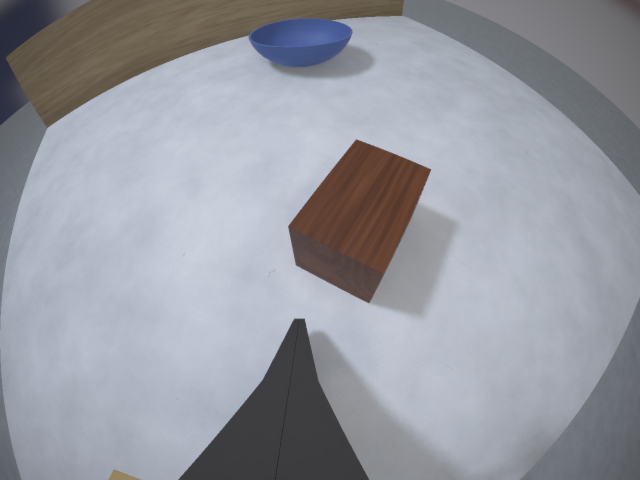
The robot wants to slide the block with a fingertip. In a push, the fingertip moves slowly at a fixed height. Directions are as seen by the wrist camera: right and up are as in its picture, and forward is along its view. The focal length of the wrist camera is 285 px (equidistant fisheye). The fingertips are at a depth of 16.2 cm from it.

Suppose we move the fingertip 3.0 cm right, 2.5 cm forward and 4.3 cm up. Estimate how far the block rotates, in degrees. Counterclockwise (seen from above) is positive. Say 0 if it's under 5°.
0

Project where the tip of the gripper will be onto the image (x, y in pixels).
(347, 252)

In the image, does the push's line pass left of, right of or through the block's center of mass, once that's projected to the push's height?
Through it

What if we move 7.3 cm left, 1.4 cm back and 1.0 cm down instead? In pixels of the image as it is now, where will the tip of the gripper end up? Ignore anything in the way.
(178, 343)
